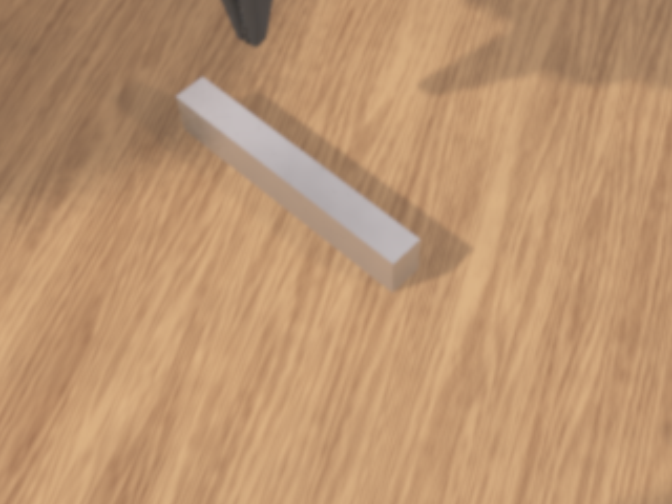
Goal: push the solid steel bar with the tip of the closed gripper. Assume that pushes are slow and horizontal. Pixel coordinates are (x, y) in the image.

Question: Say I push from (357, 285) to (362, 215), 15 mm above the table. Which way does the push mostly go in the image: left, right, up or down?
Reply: up

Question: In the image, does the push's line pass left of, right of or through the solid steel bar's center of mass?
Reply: Right of it

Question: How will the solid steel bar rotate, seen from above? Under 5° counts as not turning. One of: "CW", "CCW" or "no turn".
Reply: CCW
